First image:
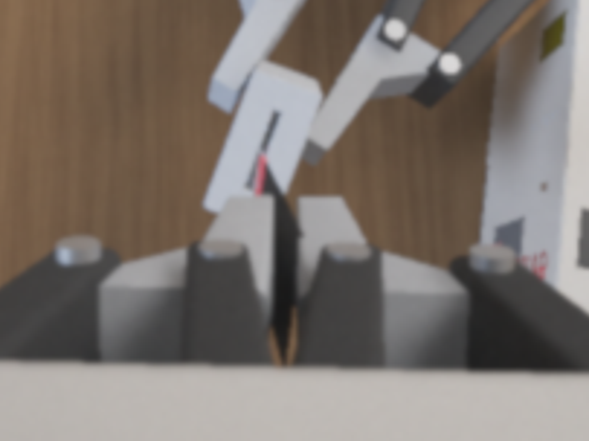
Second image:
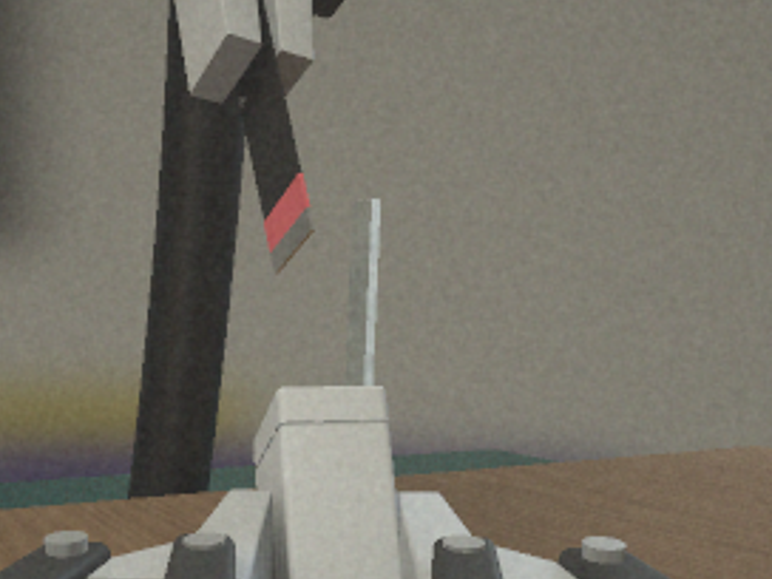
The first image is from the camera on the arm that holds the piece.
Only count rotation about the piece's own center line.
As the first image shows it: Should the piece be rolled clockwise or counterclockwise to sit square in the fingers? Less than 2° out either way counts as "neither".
Counterclockwise

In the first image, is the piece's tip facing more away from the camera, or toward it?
Away
